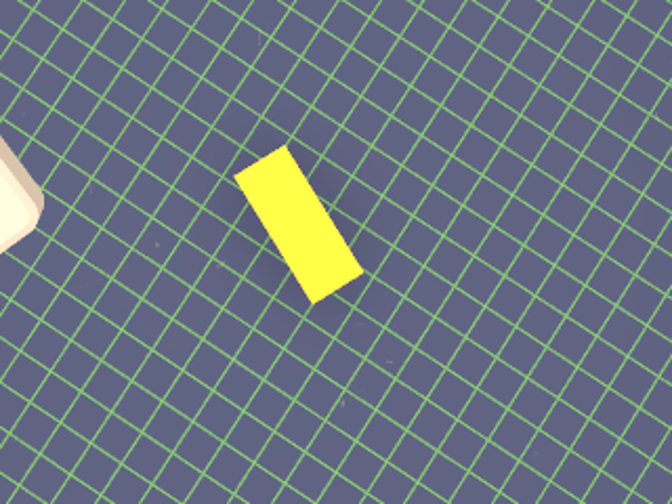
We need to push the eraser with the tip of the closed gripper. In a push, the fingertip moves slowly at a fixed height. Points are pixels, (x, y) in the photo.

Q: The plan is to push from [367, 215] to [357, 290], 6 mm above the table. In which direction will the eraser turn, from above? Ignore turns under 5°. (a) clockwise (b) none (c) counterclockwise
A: a
